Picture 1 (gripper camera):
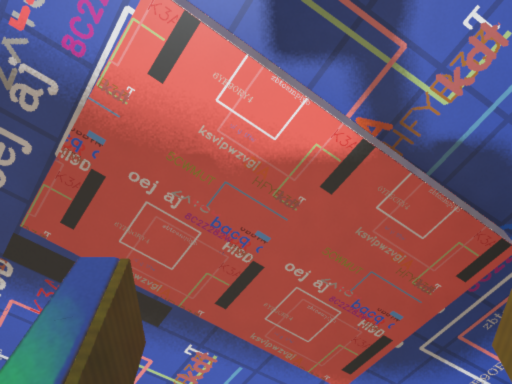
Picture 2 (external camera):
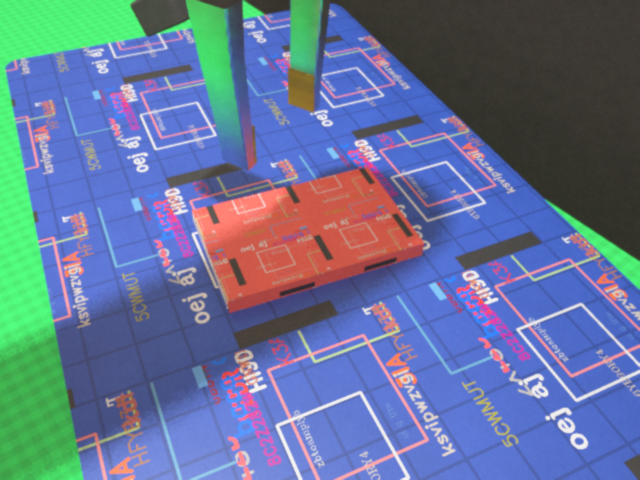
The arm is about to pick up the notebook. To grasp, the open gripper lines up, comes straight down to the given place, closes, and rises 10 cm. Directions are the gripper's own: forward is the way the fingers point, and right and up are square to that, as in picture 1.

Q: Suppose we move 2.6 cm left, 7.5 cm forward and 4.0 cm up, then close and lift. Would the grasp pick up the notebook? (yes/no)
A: no
